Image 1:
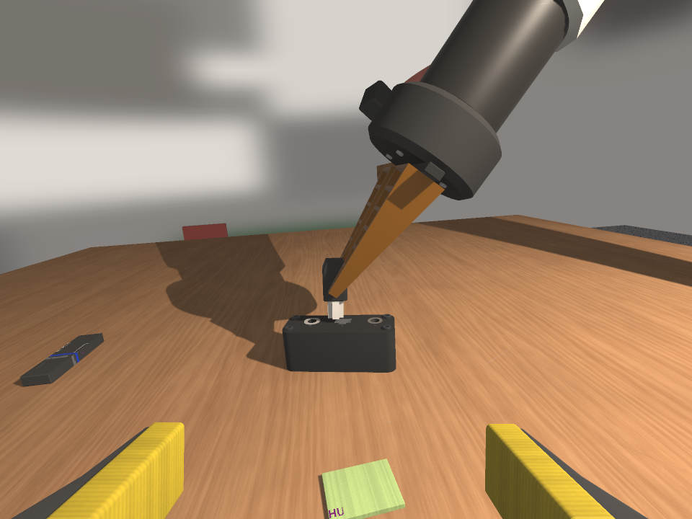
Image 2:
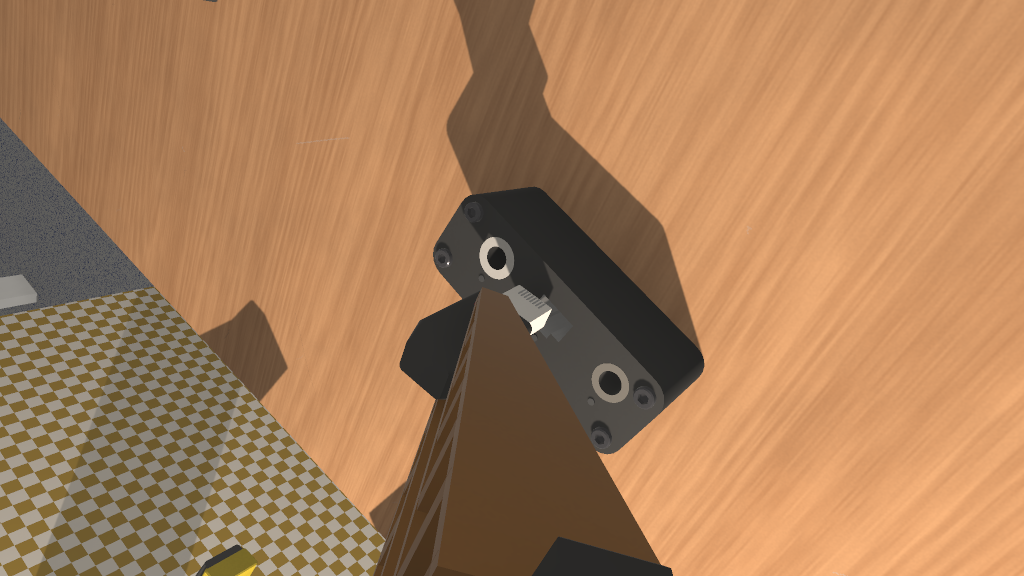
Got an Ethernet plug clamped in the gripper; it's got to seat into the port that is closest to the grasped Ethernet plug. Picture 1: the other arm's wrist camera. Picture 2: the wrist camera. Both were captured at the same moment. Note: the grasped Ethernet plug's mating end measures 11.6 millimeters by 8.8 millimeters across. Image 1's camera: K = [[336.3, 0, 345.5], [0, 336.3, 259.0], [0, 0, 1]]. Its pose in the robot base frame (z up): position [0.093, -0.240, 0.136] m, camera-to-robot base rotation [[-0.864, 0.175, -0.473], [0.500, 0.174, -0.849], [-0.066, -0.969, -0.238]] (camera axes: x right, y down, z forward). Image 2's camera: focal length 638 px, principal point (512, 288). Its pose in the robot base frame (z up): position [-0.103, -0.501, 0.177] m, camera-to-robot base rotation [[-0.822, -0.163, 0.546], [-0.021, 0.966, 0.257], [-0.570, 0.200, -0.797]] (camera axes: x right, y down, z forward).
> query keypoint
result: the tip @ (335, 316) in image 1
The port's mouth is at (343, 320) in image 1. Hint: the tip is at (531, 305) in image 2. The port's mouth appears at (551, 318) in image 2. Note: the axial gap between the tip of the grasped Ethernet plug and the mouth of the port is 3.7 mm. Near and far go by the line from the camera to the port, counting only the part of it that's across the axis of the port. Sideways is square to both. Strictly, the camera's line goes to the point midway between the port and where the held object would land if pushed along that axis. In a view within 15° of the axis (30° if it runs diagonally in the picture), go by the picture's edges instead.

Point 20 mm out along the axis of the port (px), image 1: (341, 295)
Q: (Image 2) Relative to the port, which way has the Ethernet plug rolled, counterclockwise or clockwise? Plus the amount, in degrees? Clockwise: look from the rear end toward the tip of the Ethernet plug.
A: 11 degrees counterclockwise
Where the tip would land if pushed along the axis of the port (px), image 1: (335, 320)
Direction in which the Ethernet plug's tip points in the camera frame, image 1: [0.01, 0.95, 0.32]
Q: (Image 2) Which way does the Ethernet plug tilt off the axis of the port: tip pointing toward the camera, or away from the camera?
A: Toward
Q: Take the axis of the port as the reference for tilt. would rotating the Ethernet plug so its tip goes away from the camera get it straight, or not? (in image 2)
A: yes
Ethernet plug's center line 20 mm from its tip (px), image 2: (489, 330)
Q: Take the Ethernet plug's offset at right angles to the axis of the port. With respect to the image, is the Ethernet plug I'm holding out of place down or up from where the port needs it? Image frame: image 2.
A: up
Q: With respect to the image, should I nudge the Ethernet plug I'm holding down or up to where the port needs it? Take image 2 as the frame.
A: down
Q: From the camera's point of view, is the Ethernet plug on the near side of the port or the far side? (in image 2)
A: The far side.
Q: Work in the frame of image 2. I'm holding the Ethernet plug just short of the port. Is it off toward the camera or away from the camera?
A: It's off away from the camera.
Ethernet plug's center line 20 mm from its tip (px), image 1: (335, 291)
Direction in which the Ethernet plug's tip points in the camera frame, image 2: [0.56, -0.30, 0.77]
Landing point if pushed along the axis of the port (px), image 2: (539, 302)
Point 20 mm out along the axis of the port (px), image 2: (510, 337)
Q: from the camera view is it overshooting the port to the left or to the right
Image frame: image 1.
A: to the left
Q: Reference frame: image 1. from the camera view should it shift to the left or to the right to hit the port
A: to the right
